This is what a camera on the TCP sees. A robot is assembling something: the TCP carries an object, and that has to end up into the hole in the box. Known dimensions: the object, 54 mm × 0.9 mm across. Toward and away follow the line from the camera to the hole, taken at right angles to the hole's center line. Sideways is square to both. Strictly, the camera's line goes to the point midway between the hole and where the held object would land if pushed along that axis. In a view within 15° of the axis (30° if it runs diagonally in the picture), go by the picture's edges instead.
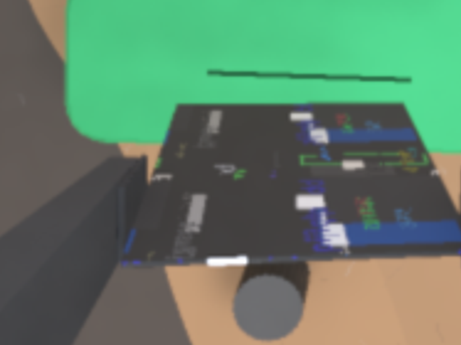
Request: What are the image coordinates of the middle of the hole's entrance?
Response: [309, 76]
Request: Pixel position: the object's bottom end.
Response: [292, 104]
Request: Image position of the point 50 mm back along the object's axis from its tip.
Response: [298, 177]
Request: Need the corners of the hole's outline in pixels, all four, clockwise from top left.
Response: [210, 70], [408, 77], [407, 82], [210, 75]
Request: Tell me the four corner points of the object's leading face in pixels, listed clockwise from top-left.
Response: [182, 103], [398, 102], [398, 105], [182, 107]
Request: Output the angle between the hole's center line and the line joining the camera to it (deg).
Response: 17 deg
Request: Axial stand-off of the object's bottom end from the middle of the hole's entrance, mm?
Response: 25.0 mm
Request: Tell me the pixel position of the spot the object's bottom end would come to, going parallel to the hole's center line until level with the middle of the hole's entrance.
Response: [303, 75]
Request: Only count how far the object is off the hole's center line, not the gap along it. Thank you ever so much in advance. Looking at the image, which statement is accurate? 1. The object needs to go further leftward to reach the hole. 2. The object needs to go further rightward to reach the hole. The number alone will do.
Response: 2
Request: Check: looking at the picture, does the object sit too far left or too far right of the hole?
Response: Too far left
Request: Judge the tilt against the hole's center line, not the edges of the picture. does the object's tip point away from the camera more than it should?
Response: yes
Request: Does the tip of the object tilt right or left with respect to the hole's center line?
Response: Left
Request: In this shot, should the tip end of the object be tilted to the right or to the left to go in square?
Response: It should be tilted to the right.
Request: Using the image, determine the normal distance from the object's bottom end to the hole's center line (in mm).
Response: 1.6 mm
